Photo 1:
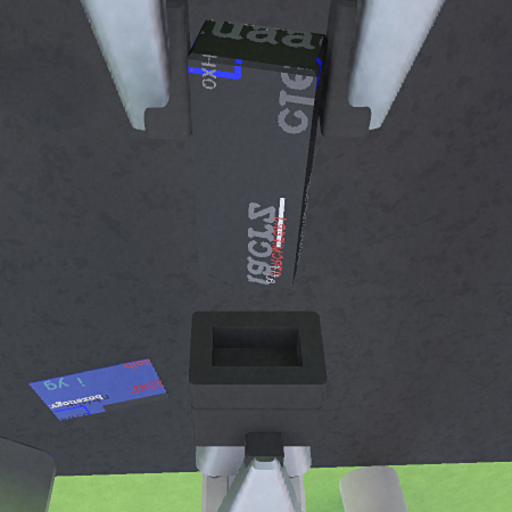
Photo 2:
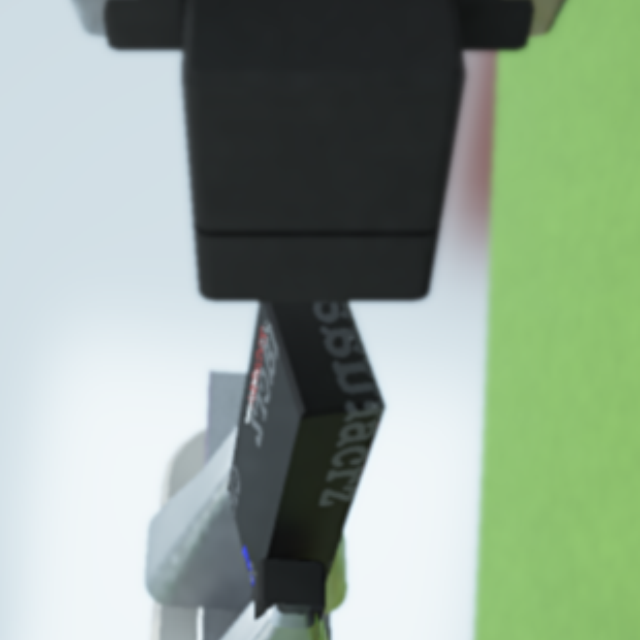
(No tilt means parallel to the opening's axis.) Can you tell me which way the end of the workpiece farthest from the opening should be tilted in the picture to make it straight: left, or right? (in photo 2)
Right

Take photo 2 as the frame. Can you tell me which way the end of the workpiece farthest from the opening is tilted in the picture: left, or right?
Left

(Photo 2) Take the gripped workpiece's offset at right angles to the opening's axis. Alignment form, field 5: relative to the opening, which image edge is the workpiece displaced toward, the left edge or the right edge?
Right edge

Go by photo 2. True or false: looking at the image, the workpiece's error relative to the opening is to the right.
True

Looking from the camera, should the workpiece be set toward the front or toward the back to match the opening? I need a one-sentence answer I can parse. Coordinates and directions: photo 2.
It should be set toward the back.

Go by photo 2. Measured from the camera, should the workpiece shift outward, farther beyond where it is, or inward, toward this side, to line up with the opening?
Outward
